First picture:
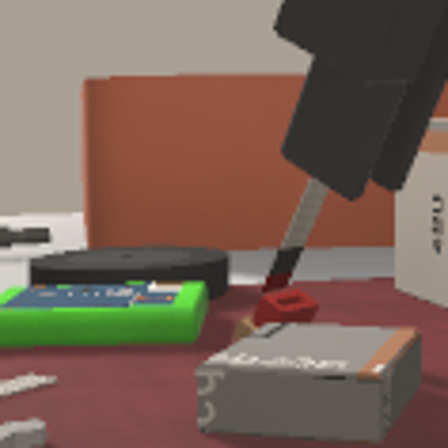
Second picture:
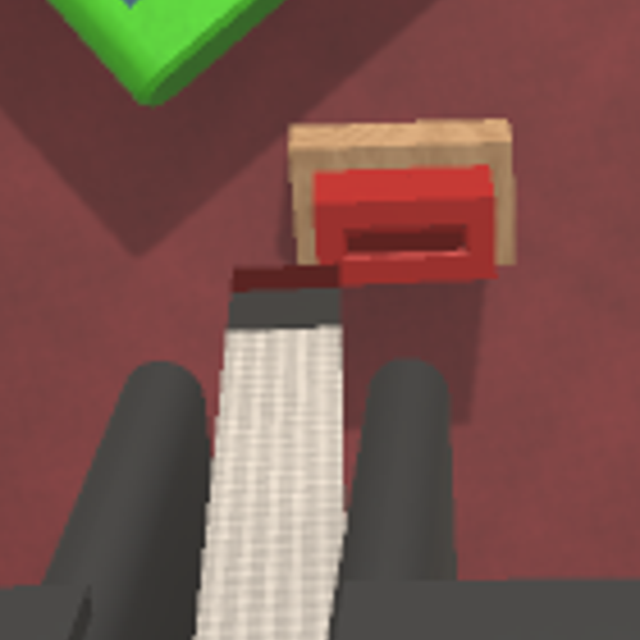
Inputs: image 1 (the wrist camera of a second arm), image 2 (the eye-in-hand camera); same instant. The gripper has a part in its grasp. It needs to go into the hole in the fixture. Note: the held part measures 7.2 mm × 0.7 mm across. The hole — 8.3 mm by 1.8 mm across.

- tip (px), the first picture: (273, 289)
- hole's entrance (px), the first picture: (291, 300)
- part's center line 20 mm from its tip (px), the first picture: (311, 202)
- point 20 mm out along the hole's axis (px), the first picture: (327, 216)
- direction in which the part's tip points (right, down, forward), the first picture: [-0.38, 0.77, 0.51]
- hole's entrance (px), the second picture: (406, 242)
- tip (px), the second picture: (287, 271)
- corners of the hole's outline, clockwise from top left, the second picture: (346, 232), (464, 227), (465, 251), (347, 256)
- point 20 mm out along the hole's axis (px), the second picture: (412, 366)
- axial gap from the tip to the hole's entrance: 3.9 mm
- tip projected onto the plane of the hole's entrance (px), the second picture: (288, 249)
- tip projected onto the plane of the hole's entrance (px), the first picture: (266, 305)
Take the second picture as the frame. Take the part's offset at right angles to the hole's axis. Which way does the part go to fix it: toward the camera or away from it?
Toward the camera, 0.8 mm.
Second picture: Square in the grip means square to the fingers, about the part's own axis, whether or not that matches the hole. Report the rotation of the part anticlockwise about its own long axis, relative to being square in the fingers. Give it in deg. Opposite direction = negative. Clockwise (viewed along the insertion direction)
0
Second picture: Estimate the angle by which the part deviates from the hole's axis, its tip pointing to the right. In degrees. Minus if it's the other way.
-1
